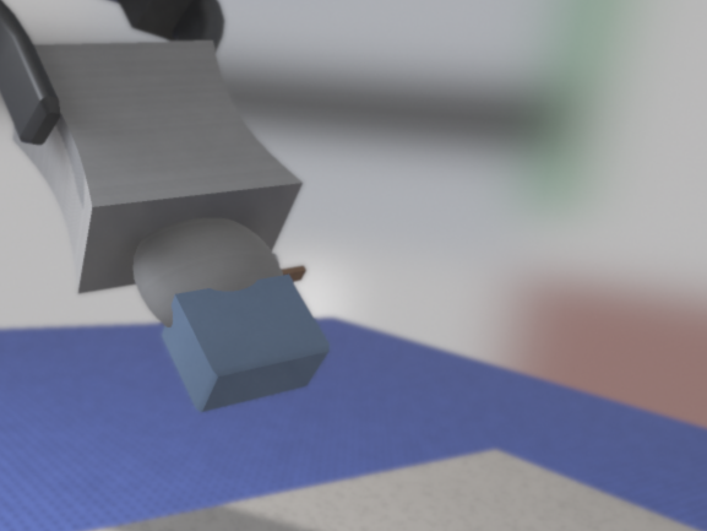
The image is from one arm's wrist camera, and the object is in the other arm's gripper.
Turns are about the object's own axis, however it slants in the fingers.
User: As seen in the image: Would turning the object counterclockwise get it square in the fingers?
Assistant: no
